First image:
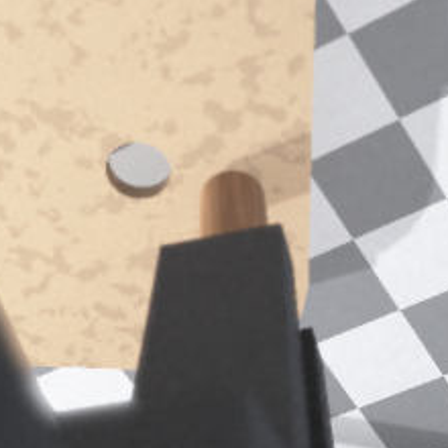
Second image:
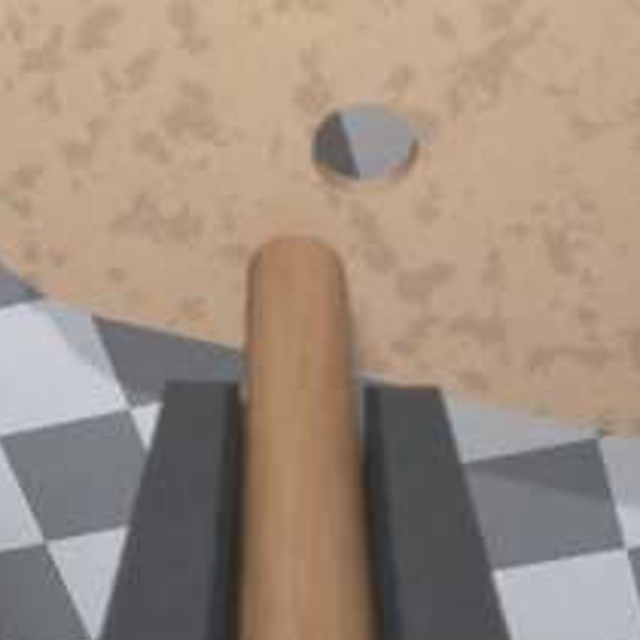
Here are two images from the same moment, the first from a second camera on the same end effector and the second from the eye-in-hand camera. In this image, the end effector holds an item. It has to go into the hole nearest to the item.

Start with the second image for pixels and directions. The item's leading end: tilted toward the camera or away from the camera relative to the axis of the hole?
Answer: Toward

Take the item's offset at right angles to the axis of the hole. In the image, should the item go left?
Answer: No

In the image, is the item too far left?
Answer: Yes

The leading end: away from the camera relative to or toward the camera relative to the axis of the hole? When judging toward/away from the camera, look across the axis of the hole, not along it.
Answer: Away

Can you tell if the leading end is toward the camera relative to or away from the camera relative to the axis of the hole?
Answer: Away

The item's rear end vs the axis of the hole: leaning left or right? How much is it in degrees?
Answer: Right, 1°
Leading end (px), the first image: (232, 198)
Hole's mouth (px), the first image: (138, 171)
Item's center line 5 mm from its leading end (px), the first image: (233, 224)
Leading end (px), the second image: (295, 274)
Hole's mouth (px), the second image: (364, 150)
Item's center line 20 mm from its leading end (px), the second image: (301, 472)
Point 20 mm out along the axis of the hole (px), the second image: (382, 309)
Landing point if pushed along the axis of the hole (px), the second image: (295, 263)
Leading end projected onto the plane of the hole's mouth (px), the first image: (232, 190)

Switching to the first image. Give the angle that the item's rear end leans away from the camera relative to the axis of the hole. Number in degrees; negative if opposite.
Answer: -2
